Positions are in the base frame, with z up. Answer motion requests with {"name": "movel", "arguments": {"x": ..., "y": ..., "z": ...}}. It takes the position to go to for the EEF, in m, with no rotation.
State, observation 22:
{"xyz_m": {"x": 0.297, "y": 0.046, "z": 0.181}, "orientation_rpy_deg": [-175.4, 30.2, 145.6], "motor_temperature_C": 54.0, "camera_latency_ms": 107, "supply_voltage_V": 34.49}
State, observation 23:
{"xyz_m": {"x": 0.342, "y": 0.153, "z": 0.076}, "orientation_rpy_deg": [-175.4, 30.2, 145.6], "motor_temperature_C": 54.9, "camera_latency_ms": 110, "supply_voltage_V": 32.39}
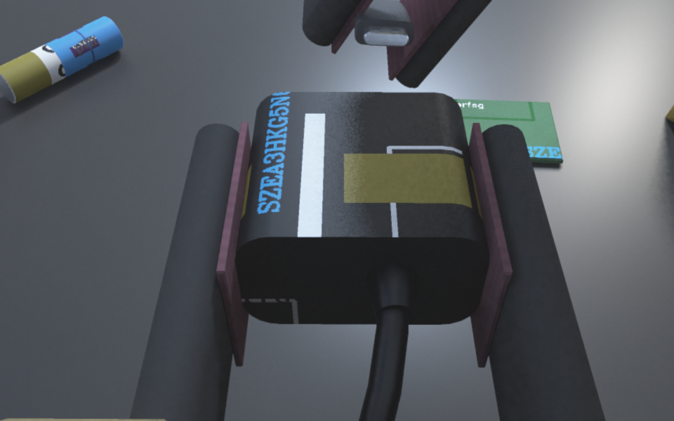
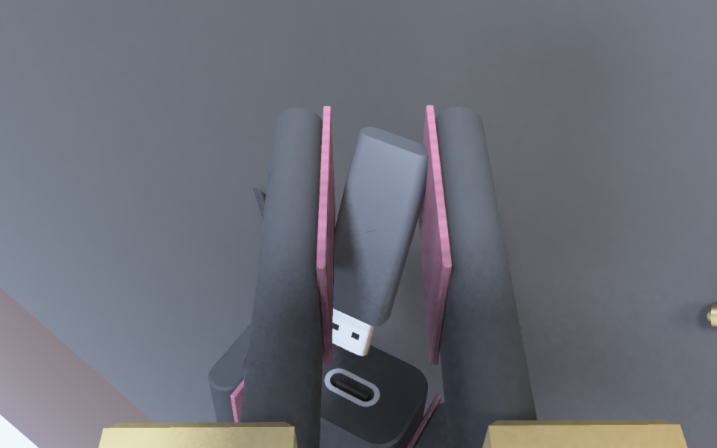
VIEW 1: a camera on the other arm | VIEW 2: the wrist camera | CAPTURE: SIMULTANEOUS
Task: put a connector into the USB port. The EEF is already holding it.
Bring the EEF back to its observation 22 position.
{"name": "movel", "arguments": {"x": 0.297, "y": 0.046, "z": 0.181}}
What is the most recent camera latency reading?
110 ms
